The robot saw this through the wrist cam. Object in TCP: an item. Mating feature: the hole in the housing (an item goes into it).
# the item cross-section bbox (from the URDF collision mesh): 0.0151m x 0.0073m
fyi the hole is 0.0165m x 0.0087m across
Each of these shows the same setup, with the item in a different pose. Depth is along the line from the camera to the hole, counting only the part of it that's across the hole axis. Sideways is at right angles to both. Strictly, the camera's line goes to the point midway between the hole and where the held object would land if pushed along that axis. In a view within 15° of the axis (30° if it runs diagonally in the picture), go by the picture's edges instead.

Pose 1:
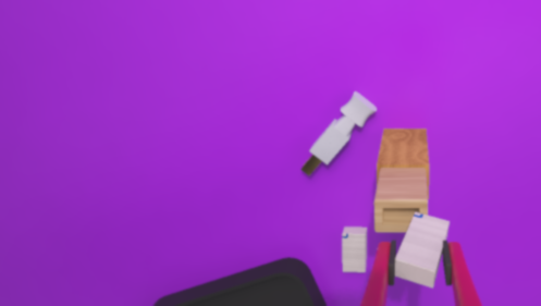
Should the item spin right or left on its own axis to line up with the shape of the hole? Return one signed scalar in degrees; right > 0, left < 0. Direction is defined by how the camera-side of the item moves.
-7
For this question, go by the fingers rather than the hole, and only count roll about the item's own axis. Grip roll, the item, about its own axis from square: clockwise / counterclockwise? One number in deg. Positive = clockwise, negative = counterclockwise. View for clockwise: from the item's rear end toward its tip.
+7
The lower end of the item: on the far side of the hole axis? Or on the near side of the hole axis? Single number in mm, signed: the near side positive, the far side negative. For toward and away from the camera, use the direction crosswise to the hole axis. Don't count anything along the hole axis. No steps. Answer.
+0.4
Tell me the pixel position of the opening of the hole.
(401, 216)

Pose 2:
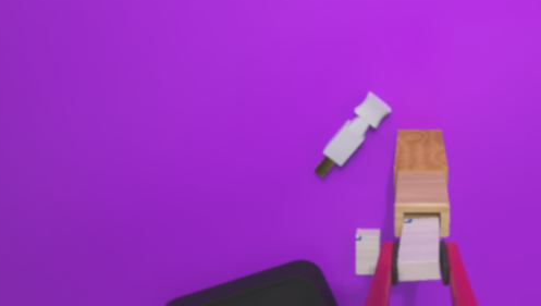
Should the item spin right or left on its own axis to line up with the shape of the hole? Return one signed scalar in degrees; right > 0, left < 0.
+6
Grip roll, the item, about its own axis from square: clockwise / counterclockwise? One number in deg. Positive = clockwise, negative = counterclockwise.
-6
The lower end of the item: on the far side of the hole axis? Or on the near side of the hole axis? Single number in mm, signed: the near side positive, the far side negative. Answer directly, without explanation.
-1.6
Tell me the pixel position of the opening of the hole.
(422, 221)

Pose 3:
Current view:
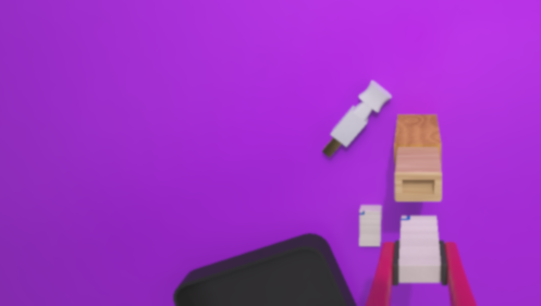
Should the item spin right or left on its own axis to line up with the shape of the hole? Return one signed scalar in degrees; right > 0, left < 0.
0
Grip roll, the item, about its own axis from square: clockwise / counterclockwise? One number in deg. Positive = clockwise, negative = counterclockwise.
0
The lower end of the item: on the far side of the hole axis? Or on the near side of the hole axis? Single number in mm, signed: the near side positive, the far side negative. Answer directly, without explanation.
0.0
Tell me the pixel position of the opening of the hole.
(418, 187)

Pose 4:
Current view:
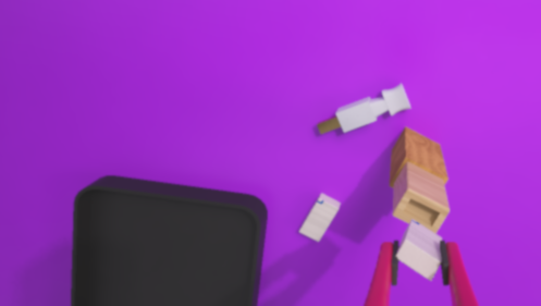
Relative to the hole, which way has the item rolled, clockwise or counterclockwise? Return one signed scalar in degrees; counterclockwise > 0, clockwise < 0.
-1
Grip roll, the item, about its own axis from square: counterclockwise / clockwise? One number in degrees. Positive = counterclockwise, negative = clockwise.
-30
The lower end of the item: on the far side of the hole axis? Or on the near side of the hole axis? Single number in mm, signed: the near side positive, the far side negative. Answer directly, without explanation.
+1.6
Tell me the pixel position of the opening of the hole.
(421, 213)

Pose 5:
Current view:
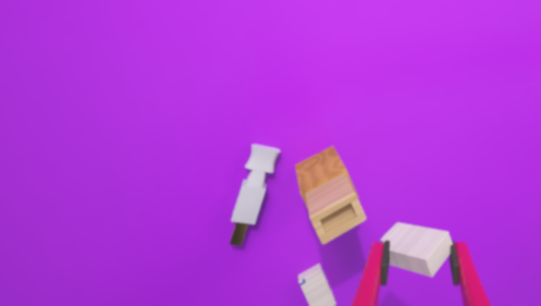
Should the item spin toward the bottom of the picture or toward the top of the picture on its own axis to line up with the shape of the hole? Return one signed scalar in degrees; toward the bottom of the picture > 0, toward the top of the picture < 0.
+2
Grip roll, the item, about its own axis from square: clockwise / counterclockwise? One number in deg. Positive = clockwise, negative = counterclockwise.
-30
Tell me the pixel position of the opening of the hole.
(339, 218)
